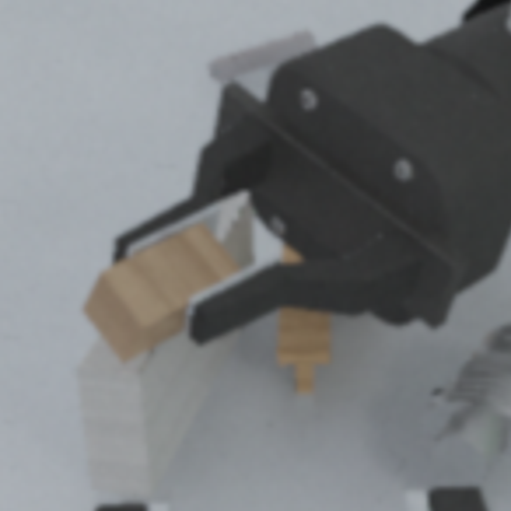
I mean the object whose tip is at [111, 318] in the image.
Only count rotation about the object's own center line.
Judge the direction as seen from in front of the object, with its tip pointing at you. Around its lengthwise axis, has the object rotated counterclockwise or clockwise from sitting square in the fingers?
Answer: clockwise

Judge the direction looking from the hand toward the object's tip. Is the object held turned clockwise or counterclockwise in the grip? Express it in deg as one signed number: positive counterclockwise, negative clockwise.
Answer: 17
